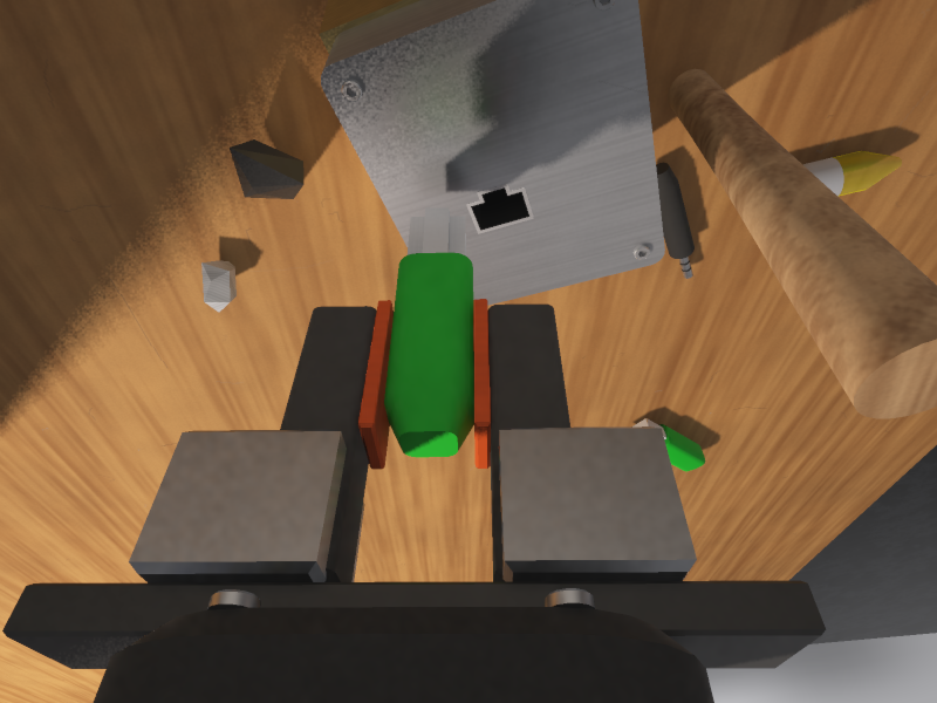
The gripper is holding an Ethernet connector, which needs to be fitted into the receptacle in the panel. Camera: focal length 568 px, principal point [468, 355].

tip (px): [439, 228]
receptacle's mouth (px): [500, 211]
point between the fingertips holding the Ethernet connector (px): [435, 323]
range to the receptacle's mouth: 13.6 cm
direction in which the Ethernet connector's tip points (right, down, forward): [0.00, -0.78, 0.63]
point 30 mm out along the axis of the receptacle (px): [506, 301]
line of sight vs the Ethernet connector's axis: 39°
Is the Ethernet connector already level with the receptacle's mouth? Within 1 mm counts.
no
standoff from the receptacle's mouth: 9.7 mm
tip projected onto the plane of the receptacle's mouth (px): [440, 202]
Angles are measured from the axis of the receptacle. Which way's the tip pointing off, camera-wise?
Toward the camera.
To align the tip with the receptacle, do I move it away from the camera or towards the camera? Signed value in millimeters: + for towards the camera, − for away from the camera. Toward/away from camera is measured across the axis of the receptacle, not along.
-2.5
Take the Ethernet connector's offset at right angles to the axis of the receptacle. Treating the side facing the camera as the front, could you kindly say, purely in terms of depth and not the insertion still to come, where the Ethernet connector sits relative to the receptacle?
In front of it
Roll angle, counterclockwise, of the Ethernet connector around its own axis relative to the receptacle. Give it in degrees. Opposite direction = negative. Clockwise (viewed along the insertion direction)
-18
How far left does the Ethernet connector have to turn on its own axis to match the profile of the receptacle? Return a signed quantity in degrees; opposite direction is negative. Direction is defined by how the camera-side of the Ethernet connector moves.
18
